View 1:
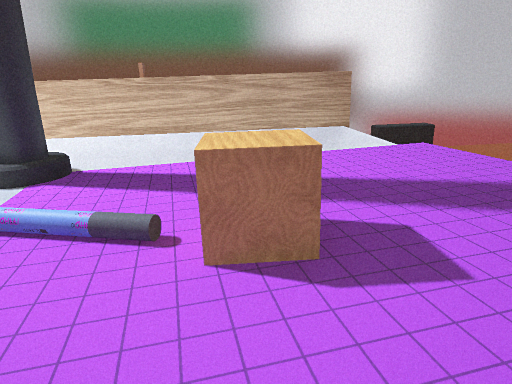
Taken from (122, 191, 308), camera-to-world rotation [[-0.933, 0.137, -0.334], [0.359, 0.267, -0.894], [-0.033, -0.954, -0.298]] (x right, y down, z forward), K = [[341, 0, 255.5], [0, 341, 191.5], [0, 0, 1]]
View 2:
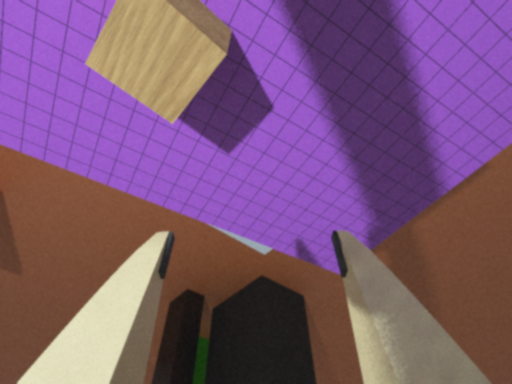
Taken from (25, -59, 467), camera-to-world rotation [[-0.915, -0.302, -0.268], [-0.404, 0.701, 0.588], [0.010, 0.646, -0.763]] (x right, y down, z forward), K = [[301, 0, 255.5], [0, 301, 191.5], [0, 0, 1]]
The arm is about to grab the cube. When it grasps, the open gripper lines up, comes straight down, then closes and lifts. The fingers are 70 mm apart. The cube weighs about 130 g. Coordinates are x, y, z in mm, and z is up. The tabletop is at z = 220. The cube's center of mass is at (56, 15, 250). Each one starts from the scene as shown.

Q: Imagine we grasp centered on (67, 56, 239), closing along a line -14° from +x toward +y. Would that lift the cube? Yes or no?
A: No

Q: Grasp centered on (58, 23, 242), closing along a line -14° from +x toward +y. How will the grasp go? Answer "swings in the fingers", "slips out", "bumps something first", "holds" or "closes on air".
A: holds

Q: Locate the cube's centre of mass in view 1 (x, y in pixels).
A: (256, 190)

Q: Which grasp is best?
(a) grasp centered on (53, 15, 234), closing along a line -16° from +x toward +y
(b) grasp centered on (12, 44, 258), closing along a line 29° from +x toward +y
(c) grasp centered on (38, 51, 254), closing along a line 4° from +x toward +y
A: (a)

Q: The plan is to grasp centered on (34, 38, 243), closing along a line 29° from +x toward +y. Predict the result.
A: It slips out as the fingers close.
